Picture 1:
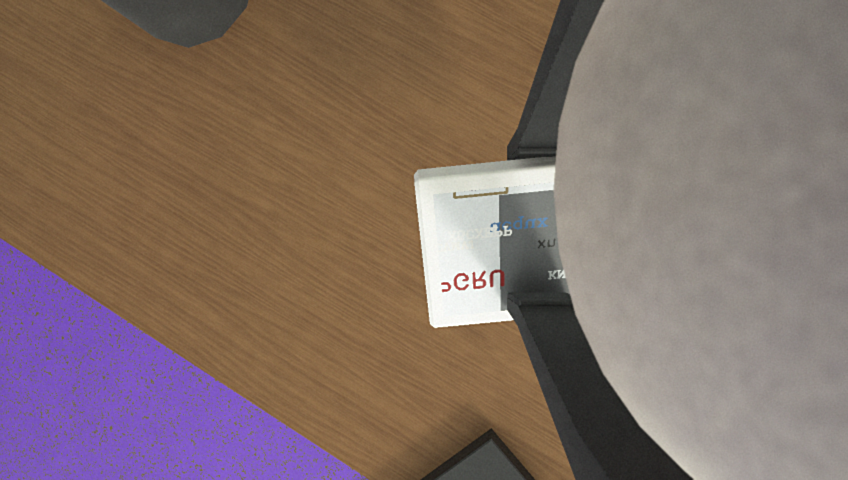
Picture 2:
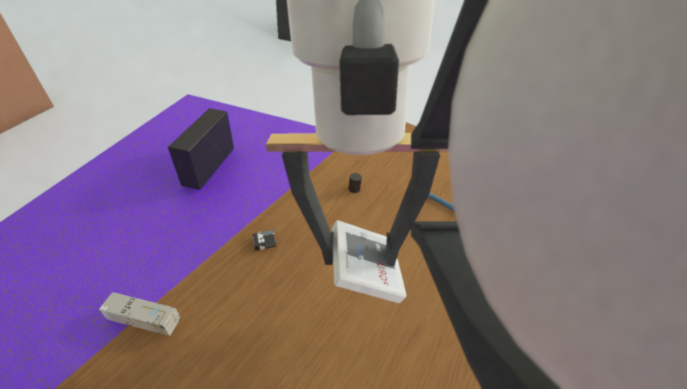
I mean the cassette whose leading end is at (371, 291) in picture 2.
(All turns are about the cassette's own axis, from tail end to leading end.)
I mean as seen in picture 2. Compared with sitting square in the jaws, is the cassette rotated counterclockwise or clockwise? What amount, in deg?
Clockwise, 27°
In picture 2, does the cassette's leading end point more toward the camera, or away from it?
Toward
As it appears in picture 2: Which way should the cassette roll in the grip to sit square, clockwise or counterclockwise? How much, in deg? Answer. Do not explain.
Counterclockwise, 27°
